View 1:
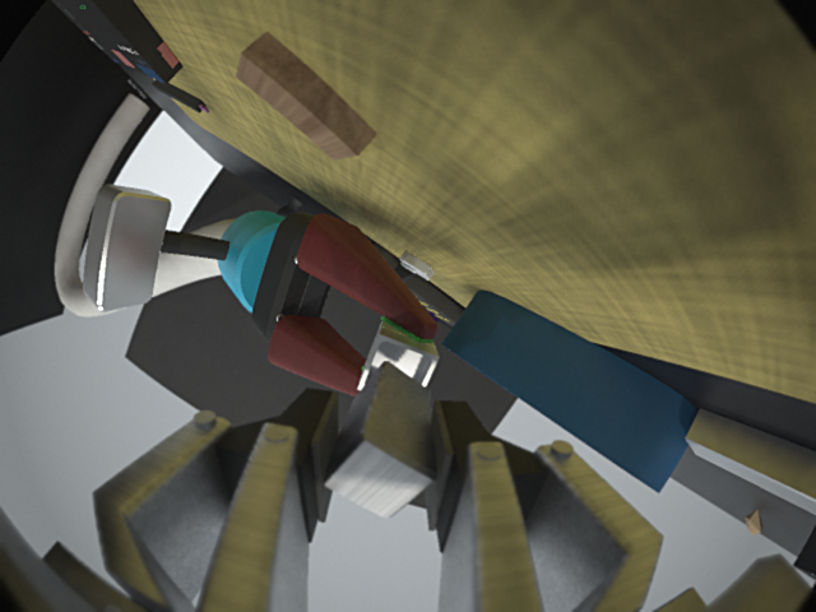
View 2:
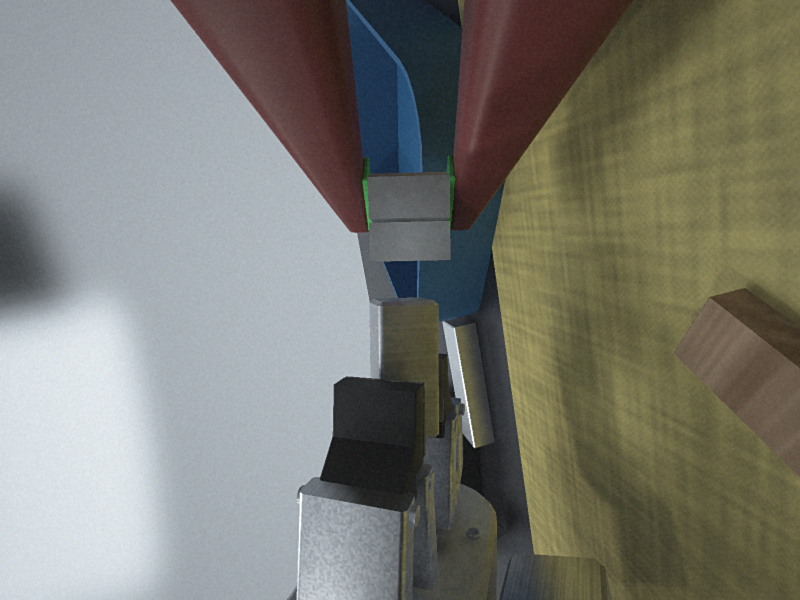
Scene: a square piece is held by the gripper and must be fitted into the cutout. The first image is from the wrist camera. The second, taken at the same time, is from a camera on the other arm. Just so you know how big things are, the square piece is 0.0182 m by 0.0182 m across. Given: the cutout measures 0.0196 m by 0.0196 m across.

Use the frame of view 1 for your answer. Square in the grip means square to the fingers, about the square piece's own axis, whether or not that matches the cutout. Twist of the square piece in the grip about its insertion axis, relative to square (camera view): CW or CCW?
CW
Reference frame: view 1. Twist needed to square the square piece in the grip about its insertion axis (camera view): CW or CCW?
CCW
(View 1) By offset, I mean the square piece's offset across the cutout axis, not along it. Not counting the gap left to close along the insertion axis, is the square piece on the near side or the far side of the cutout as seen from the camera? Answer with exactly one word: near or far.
far
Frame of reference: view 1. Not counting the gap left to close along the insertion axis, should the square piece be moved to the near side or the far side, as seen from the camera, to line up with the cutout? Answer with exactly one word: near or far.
near
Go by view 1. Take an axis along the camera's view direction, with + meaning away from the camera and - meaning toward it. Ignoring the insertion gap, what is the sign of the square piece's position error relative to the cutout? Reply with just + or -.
+
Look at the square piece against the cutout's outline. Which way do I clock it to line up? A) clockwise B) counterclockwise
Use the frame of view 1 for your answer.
B
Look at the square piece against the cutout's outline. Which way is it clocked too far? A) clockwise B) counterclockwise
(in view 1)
A
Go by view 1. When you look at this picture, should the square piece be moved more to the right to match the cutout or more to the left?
right
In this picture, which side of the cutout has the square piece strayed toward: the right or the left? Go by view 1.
It has strayed toward the left.
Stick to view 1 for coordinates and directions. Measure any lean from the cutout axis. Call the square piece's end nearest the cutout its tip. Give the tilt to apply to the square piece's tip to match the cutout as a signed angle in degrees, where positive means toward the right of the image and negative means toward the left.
-3°
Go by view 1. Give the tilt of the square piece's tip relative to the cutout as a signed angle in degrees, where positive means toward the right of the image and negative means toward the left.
+3°
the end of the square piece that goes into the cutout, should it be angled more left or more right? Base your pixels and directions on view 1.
left
